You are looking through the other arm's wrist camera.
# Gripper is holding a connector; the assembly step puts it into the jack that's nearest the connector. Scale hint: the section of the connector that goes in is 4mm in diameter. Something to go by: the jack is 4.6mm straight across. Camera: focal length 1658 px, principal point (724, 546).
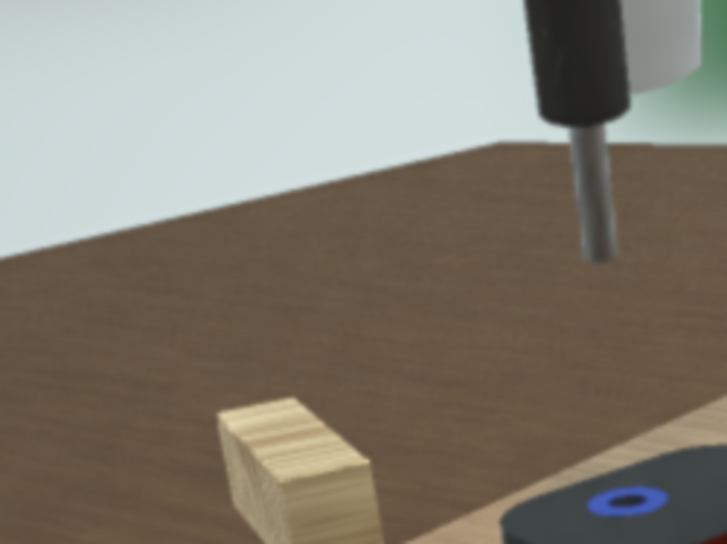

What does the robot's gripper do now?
Tilt the connector's top 18 deg away from the camera, pivoting on its bottom. Move the connector 1 mm toward the camera. Then push it straight in.

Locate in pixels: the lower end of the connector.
(601, 258)

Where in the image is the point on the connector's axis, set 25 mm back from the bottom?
(577, 44)

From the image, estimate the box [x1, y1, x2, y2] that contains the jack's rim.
[608, 494, 647, 508]

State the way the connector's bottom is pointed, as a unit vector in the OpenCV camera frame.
[0.05, 0.77, 0.63]

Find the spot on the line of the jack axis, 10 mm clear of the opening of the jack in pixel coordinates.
(618, 421)

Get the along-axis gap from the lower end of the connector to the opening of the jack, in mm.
29 mm

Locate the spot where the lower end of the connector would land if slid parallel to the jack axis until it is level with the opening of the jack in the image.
(629, 498)
